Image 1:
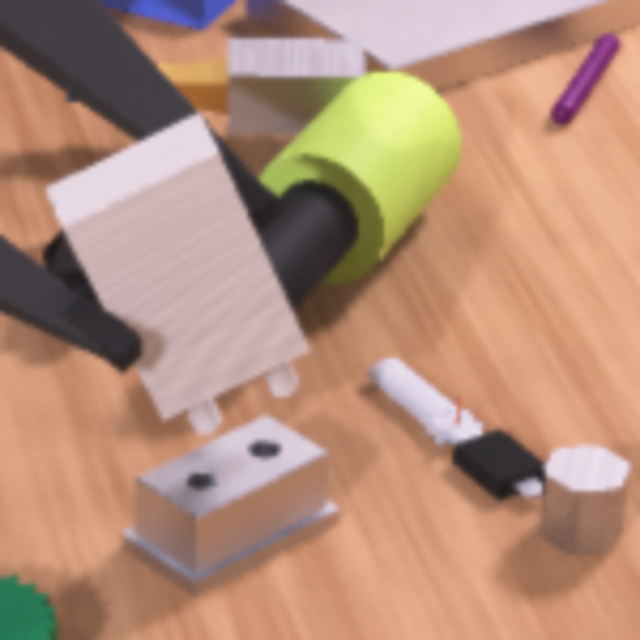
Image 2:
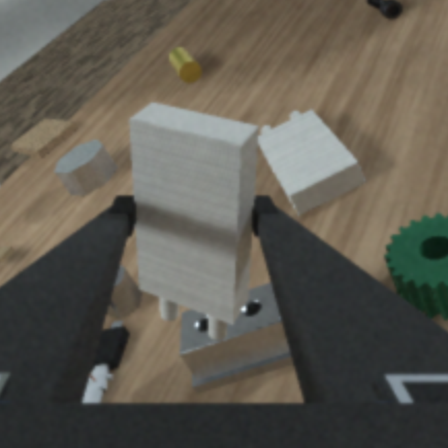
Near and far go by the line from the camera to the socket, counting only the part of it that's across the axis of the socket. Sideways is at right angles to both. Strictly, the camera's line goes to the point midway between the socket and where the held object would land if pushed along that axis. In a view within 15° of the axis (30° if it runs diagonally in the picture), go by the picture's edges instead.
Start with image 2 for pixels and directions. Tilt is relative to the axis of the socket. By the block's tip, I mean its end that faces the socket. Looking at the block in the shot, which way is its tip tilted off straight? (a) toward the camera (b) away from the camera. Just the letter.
b

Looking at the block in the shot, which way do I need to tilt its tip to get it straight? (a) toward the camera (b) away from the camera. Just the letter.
a

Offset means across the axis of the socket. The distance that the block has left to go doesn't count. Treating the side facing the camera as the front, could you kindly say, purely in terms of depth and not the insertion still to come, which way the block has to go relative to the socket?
Toward the back

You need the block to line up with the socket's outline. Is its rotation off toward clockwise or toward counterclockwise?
It's off toward clockwise.

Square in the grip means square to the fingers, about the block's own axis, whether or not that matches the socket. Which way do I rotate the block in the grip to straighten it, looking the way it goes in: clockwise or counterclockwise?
counterclockwise

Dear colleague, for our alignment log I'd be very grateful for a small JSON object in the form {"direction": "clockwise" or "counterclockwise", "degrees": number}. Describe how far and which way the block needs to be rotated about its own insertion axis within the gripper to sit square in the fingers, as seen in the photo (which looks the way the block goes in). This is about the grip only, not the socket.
{"direction": "counterclockwise", "degrees": 27}

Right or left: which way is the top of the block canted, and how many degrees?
Right, 24 degrees

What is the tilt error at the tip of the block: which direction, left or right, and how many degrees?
Left, 24°

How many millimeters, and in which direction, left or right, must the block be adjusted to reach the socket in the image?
11.3 mm, right

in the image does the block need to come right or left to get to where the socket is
right

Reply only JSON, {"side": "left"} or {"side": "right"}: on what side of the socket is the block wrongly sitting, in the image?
{"side": "left"}
